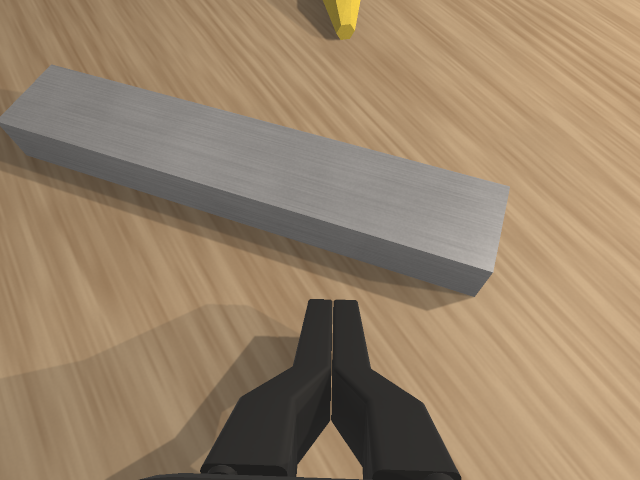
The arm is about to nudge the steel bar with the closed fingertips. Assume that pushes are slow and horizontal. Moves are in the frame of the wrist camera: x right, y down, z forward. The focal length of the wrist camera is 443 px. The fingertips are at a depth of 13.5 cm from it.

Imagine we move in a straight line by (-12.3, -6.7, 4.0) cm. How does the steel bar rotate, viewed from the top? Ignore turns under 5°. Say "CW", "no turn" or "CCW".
no turn
